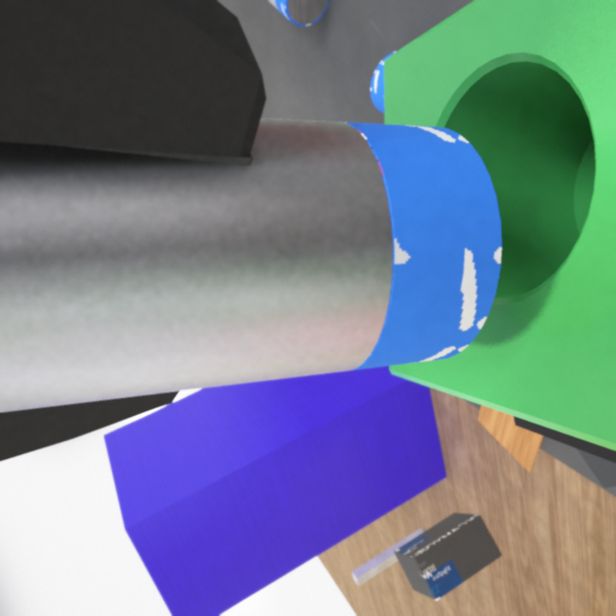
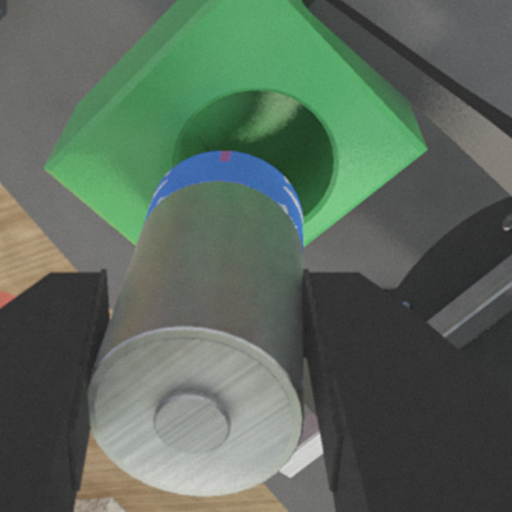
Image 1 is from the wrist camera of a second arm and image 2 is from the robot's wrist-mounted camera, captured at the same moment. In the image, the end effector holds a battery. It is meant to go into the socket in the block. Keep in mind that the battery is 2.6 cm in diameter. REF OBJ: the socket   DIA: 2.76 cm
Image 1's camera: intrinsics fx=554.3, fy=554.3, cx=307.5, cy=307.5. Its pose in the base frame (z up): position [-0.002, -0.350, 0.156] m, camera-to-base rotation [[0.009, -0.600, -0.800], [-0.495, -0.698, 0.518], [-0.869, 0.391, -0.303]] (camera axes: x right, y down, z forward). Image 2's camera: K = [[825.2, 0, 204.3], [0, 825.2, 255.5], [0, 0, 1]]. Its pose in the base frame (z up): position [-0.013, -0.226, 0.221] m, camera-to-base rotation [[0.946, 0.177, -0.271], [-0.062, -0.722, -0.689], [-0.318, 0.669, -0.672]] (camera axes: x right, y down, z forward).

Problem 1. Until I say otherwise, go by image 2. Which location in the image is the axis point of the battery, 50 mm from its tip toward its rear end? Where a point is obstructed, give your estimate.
[192, 419]

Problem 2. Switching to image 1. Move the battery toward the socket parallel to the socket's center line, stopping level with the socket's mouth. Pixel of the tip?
[495, 244]

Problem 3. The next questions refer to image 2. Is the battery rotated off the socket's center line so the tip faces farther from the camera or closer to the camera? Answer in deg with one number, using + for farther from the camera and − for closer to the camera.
1

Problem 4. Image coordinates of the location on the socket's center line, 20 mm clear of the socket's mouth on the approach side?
[253, 222]

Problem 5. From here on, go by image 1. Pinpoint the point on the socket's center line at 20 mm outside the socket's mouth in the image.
[344, 180]

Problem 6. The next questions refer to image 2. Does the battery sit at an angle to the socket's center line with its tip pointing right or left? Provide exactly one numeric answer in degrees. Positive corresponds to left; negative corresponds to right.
-2

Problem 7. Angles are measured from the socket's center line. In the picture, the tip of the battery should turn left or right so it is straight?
left

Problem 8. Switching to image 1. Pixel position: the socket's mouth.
[491, 184]

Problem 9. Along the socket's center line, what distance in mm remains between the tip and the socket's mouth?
9.8 mm

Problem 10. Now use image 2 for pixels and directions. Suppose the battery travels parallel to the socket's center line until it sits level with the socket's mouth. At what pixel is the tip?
[228, 194]

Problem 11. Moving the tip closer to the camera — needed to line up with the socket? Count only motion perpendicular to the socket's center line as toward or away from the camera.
Yes

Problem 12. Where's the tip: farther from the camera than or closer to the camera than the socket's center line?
Farther

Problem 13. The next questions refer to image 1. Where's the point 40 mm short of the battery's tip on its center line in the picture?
[43, 260]

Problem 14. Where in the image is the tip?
[427, 246]

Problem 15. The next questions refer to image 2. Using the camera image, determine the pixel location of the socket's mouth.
[255, 167]

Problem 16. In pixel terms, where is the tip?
[225, 220]
